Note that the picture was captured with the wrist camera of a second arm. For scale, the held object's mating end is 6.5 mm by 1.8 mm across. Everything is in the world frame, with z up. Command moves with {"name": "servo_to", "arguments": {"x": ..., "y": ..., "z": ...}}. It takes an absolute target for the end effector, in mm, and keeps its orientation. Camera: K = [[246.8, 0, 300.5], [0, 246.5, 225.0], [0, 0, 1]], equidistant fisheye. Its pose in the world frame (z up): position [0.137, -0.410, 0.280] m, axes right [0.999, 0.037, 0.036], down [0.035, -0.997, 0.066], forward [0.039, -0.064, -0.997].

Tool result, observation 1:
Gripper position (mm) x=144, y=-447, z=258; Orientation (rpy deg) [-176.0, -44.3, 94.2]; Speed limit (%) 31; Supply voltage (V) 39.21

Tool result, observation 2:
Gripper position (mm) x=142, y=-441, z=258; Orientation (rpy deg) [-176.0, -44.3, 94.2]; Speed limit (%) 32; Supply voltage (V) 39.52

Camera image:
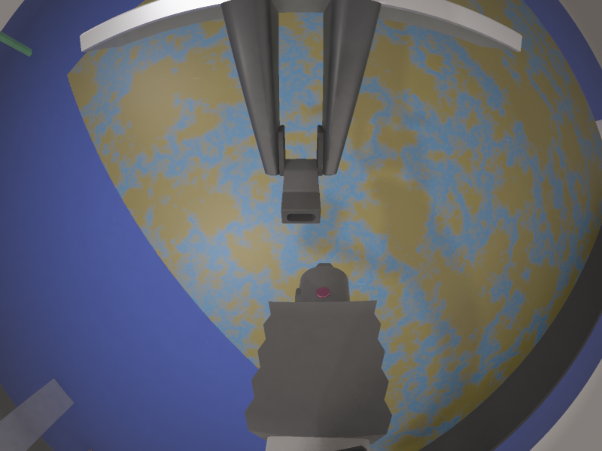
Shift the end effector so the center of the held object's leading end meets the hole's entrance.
{"name": "servo_to", "arguments": {"x": 136, "y": -430, "z": 253}}

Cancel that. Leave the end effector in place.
{"name": "servo_to", "arguments": {"x": 142, "y": -441, "z": 258}}
